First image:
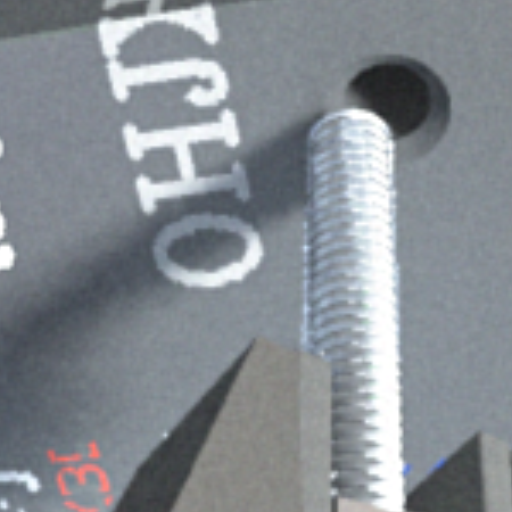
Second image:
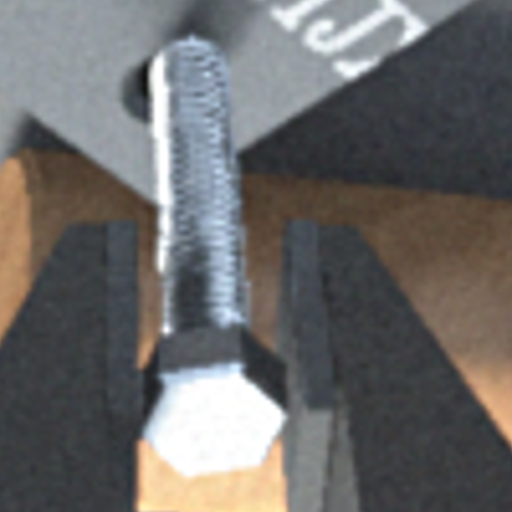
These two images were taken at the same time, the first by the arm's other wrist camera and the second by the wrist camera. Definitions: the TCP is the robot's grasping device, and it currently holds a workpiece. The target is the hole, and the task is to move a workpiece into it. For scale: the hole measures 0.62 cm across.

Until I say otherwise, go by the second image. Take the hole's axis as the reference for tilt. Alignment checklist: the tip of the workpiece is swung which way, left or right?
right

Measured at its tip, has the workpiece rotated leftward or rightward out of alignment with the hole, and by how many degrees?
Rightward, 3°

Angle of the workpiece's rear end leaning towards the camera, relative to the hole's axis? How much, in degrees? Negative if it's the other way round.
9

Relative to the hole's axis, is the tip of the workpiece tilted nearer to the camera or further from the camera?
Further

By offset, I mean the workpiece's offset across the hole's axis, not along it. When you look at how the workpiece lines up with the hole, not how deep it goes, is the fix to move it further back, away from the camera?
Yes

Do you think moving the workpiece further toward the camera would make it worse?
Yes

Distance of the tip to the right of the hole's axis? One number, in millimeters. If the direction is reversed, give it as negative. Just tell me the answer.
1.6

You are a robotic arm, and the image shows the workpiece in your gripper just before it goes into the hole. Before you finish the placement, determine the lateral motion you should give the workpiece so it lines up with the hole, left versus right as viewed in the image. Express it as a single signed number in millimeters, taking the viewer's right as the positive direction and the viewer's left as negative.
-1.6 mm
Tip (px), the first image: (349, 140)
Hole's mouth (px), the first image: (387, 111)
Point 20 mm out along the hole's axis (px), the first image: (400, 273)
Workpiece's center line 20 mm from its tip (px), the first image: (351, 350)
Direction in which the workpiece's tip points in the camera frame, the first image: [0.00, -0.73, 0.69]
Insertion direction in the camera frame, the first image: [-0.01, -0.60, 0.80]
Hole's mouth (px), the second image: (174, 89)
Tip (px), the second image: (191, 66)
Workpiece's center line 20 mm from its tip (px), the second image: (201, 230)
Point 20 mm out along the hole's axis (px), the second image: (204, 281)
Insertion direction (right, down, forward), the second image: [-0.07, -0.71, 0.70]
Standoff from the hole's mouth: 0.6 mm
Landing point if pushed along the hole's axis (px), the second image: (190, 60)
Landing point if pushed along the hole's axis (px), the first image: (349, 135)

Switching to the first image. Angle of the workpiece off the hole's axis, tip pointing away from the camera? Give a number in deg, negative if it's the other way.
-10
